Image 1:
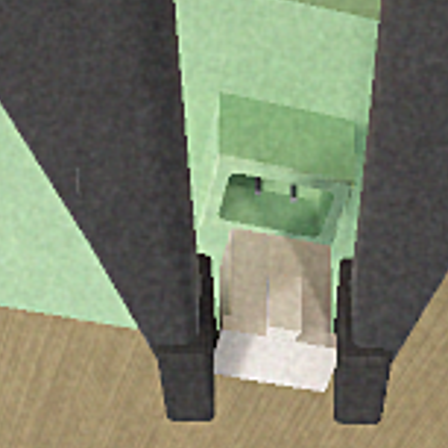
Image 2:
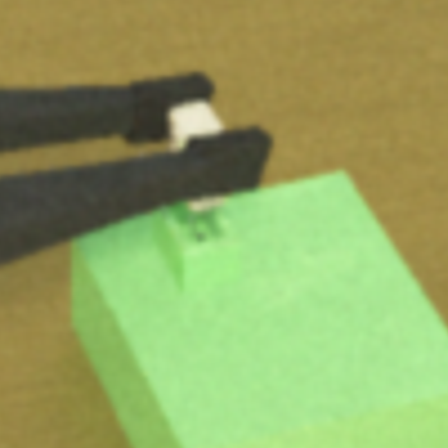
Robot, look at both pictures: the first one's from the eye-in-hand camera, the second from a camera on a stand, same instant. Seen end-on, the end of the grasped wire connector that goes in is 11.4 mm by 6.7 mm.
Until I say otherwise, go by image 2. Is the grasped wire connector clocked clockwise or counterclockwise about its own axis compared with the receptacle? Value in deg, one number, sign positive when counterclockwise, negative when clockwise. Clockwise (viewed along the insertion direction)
0

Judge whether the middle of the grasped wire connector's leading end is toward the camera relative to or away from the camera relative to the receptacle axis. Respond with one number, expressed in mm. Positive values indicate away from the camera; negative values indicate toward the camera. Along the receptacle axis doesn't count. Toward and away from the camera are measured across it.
0.0

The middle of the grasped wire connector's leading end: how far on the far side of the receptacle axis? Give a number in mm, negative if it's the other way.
0.0

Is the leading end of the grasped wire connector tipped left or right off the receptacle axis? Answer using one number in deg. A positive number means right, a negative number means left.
0

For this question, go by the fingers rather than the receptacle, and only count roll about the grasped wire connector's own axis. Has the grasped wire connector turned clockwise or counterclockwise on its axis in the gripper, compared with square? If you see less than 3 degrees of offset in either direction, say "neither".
Clockwise

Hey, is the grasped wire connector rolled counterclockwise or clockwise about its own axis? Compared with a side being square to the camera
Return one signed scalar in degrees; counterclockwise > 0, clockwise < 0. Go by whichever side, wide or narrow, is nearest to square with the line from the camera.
22

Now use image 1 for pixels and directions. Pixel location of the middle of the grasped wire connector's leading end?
[275, 255]

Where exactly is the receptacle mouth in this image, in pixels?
[275, 205]

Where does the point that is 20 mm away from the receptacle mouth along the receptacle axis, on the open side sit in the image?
[274, 340]

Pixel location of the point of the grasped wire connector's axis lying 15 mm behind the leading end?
[274, 360]

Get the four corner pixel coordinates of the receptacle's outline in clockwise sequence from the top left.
[230, 171], [335, 192], [319, 238], [216, 218]

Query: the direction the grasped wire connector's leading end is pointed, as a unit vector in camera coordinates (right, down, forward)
[-0.03, -0.85, 0.53]

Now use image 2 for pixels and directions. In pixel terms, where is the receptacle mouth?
[196, 220]

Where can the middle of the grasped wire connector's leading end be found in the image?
[197, 189]

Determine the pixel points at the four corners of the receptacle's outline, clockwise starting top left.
[166, 204], [203, 196], [227, 236], [189, 245]

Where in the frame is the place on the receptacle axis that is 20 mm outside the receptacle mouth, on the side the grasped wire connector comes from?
[199, 138]

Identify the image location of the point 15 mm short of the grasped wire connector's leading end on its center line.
[199, 127]

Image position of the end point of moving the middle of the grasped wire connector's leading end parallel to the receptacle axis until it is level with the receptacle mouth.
[196, 220]

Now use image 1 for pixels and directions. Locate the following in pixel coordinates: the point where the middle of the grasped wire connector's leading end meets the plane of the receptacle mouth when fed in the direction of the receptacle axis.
[275, 205]
